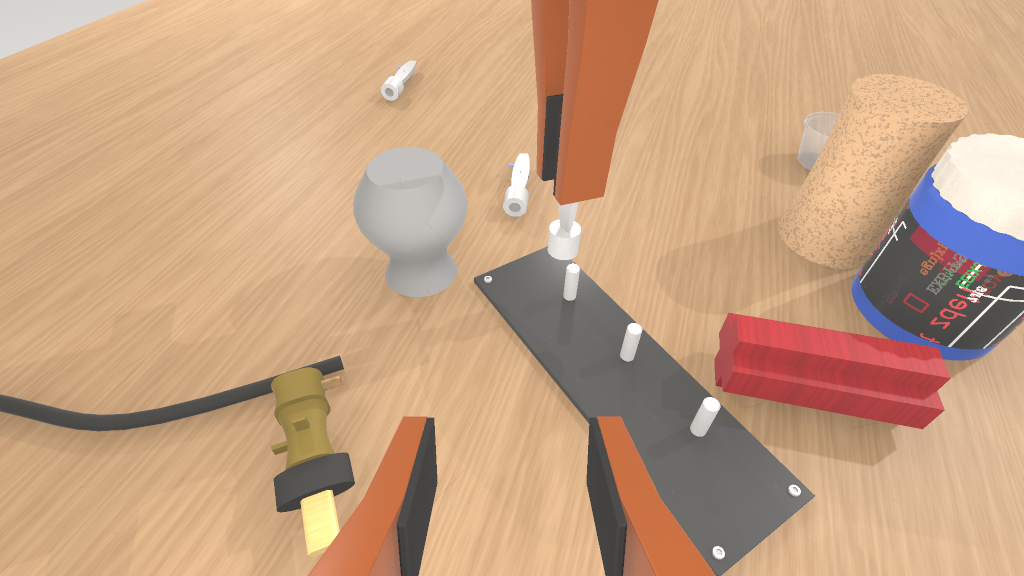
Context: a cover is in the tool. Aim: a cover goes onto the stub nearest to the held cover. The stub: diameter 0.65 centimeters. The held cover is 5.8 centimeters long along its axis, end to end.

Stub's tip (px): x=573, y=267
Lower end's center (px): x=562, y=250
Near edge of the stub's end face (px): x=573, y=271
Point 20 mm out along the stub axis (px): x=577, y=235
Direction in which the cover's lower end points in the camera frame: [-0.01, 0.72, 0.69]
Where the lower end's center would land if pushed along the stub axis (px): x=561, y=265
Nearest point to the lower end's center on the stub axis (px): x=575, y=252
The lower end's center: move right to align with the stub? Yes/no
Yes
